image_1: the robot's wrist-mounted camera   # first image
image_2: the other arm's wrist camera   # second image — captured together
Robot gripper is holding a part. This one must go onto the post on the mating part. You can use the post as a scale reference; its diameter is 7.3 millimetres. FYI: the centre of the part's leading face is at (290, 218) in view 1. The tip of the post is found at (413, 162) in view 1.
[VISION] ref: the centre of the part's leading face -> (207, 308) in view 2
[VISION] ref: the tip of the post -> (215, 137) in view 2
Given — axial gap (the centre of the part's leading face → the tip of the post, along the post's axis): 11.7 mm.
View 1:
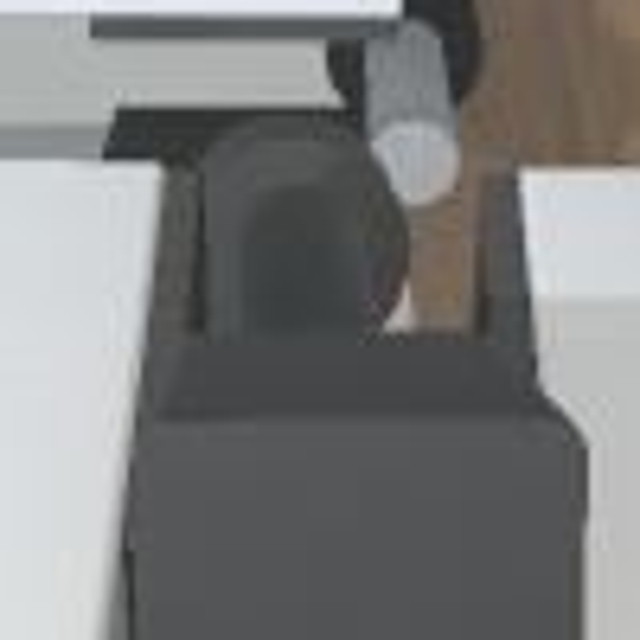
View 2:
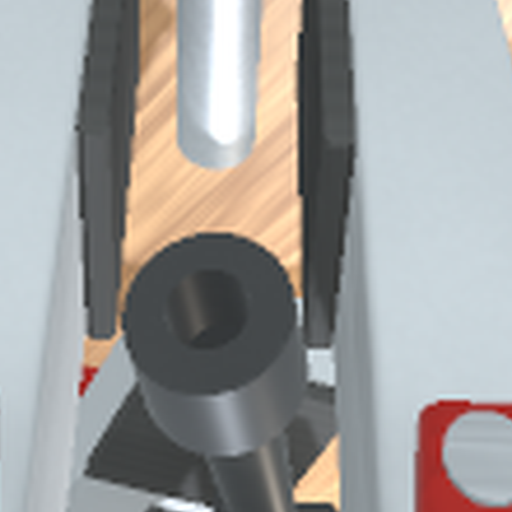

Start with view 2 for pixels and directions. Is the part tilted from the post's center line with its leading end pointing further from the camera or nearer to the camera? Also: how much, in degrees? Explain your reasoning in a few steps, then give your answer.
Leading end at (207, 308)
30 mm back along its center line: (251, 467)
If it were straight, that would be at (201, 486)
The difference has a component of 19.1 px further from the camera
At about 9.61 px/mm, that's 19.1 / 9.61 = 2.0 mm
Its back end leans asin(2.0 / 30) = 4° that way, so its leading end points nearer to the camera
Answer: 4° nearer
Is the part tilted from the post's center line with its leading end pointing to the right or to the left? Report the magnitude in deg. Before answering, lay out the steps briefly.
Leading end at (207, 308)
30 mm back along its center line: (251, 467)
If it were straight, that would be at (201, 486)
The difference has a component of 49.2 px to the right
At about 9.72 px/mm, that's 49.2 / 9.72 = 5.1 mm
Its back end leans asin(5.1 / 30) = 10° that way, so its leading end points to the left
Answer: 10° left
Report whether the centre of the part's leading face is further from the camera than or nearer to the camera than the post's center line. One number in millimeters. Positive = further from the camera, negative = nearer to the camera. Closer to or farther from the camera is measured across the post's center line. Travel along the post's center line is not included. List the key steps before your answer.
View 2: leading end at (207, 308), post at (215, 137)
View 1: leading end at (290, 218), post at (413, 162)
Let g be the gap along the axis, d the offset away from view 2's camera, and s the offset to the right in view 2
s ≈ -0.2 mm
In view 2 it looks 14.9 mm out along the axis: 0.65 g - 0.76 d = 14.9
In view 1 it looks -9.6 mm across the axis (right is positive): 0.99 d + 0.1 s = -9.6
Solving: g = 11.6 mm, d = -9.7 mm
Answer: -9.7
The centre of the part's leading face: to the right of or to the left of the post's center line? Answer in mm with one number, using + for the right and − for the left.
-0.2
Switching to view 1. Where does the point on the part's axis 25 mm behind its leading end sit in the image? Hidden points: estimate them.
(306, 305)
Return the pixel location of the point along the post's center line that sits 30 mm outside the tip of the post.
(427, 322)
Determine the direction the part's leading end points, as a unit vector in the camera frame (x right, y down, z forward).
[-0.02, -0.07, 1.00]
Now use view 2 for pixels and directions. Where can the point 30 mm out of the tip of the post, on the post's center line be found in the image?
(209, 333)
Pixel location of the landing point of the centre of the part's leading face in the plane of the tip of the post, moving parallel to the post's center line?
(210, 225)
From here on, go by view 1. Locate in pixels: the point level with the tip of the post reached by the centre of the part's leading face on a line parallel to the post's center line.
(294, 163)
